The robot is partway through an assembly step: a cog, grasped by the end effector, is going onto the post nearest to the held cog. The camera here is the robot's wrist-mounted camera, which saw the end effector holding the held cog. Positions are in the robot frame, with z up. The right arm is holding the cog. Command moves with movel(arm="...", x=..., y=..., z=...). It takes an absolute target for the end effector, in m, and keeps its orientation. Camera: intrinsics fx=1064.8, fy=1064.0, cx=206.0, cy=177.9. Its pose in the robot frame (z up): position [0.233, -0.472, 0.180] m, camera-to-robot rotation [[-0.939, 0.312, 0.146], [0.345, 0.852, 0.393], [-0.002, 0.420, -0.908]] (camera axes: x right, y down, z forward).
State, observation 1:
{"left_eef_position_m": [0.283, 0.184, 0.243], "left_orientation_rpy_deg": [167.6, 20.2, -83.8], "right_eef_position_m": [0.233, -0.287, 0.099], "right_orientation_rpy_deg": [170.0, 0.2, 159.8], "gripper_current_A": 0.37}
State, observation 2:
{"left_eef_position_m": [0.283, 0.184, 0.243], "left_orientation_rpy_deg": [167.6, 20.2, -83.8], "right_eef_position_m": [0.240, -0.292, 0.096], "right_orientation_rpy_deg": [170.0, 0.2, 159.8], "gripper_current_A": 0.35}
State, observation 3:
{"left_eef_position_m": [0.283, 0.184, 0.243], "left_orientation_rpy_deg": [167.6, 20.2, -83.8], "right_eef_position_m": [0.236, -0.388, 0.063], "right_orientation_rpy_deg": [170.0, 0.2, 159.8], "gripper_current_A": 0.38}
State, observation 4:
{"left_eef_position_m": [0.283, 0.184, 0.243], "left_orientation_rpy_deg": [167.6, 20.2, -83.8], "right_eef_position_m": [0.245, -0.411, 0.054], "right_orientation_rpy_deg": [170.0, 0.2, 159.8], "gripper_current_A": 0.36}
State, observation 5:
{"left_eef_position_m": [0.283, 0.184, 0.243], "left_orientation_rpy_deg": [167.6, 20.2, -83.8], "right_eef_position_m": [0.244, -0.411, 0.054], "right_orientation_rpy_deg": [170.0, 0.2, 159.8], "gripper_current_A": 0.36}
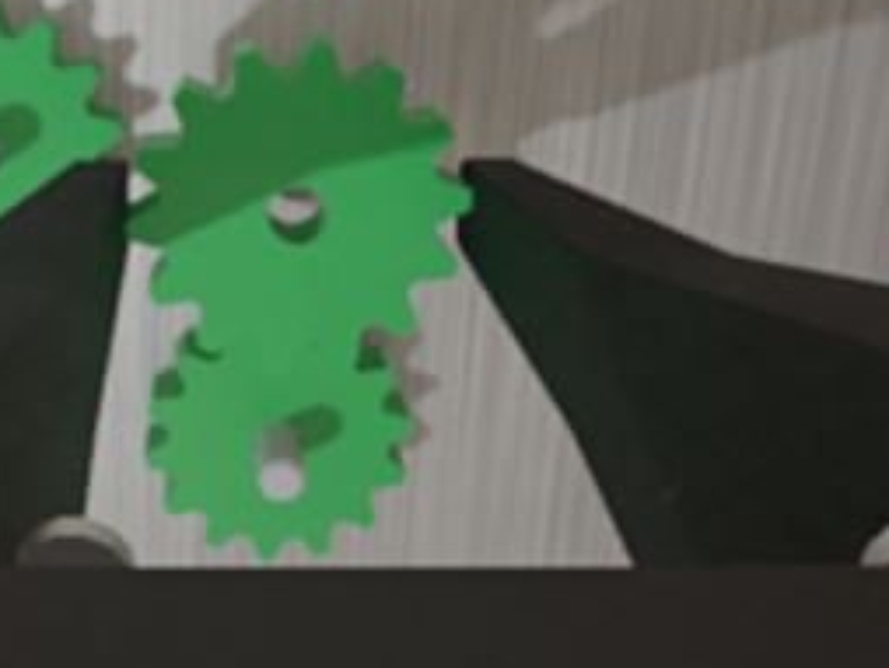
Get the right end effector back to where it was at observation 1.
movel(arm="right", x=0.233, y=-0.287, z=0.099)

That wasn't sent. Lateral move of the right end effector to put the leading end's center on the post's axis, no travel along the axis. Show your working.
Now at [0.244, -0.411, 0.054]
Move by [-0.001, 0.000, 0.000]
x: 0.244 - 0.001 = 0.243
y: -0.411 + 0.000 = -0.411
z: 0.054 + 0.000 = 0.054
Answer: movel(arm="right", x=0.243, y=-0.411, z=0.054)

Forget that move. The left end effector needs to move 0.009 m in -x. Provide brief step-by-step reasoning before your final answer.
Now at [0.283, 0.184, 0.243]
Move by [-0.009, 0.000, 0.000]
x: 0.283 - 0.009 = 0.274
y: 0.184 + 0.000 = 0.184
z: 0.243 + 0.000 = 0.243
Answer: movel(arm="left", x=0.274, y=0.184, z=0.243)
